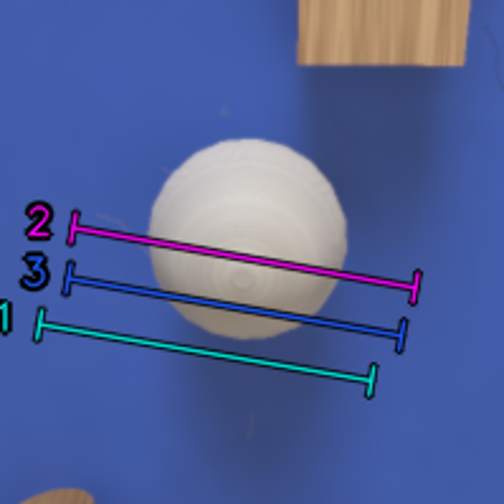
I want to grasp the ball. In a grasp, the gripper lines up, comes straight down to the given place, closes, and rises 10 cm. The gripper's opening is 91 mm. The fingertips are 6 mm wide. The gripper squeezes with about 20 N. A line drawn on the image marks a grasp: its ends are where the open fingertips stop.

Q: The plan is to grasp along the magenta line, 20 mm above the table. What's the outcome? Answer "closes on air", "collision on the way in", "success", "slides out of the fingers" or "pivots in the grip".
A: success
